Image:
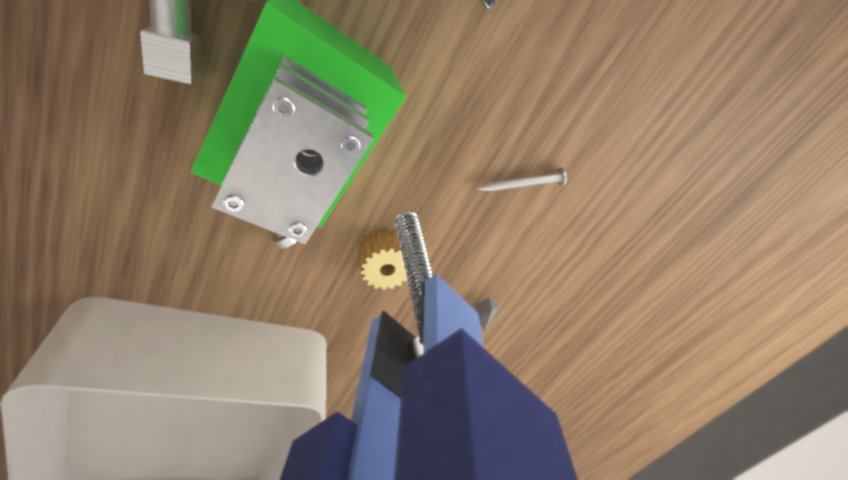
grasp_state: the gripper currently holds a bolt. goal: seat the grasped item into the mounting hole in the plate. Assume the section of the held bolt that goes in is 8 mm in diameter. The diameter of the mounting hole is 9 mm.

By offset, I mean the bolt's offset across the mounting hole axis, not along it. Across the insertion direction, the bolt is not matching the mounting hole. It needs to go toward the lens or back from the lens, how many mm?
Toward the lens, 15 mm.

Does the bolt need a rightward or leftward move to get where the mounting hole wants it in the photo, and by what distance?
Leftward, 30 mm

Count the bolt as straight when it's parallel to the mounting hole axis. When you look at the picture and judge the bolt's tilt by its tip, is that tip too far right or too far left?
The tip is too far left.

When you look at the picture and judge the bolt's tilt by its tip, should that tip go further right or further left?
The tip should go further right.

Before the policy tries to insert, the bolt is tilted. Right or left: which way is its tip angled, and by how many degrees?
Left, 2 degrees

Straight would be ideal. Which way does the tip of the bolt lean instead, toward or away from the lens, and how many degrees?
Toward the lens, 21°

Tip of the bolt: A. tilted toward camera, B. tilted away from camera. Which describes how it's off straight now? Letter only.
A
